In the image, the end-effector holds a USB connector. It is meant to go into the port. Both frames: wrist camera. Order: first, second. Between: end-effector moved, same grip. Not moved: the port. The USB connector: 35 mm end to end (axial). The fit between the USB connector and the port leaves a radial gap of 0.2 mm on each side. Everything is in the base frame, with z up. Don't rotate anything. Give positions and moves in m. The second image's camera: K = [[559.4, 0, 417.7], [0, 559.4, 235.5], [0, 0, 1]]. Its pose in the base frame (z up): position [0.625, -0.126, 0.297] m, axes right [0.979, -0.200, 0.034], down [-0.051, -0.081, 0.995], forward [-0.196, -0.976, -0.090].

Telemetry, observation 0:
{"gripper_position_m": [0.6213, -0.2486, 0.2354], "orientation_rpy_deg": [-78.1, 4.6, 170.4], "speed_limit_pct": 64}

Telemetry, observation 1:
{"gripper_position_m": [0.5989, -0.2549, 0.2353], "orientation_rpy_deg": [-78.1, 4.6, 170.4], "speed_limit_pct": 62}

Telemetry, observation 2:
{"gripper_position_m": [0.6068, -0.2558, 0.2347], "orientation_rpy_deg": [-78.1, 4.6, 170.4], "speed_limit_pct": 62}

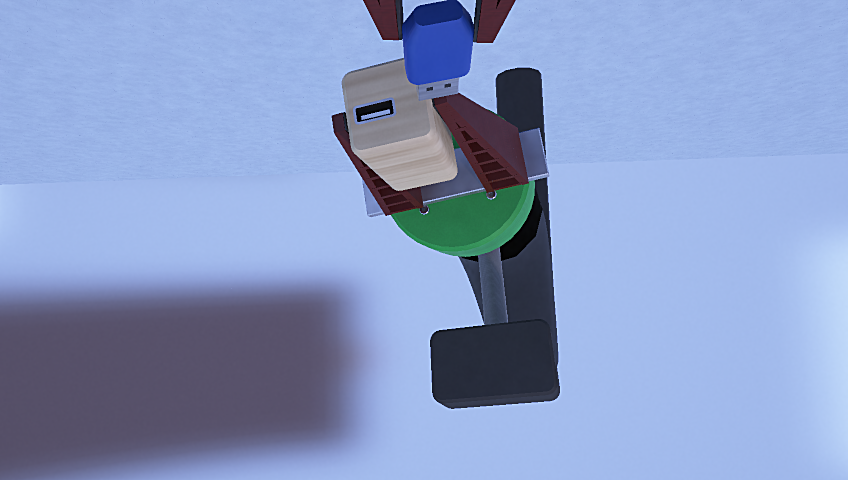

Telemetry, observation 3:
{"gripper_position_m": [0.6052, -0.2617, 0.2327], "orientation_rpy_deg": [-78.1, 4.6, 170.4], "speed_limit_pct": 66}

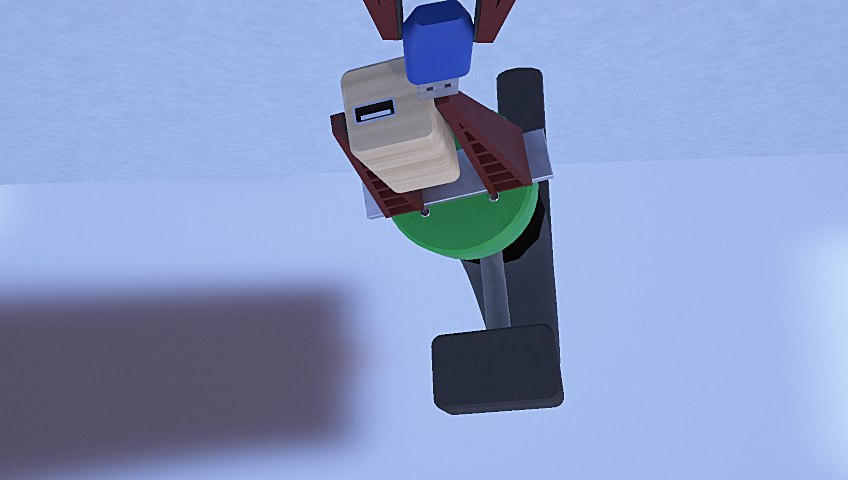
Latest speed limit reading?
66%
